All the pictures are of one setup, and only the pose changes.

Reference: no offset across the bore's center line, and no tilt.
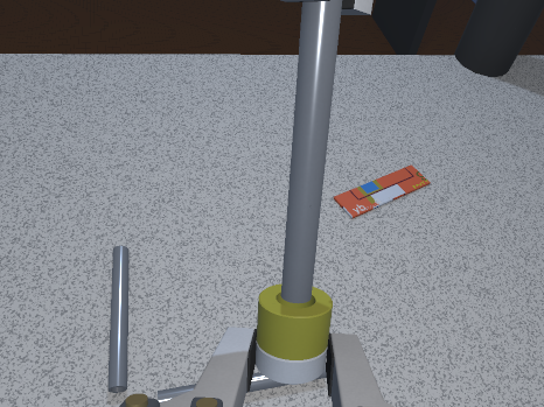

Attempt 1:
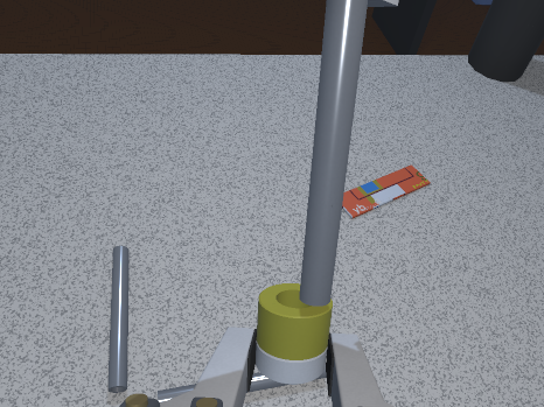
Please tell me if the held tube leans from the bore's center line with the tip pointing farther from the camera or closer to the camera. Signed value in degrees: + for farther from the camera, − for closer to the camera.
0

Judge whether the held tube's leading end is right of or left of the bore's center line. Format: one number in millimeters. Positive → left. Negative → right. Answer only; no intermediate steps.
-5.9

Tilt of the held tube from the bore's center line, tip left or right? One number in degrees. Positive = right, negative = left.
0
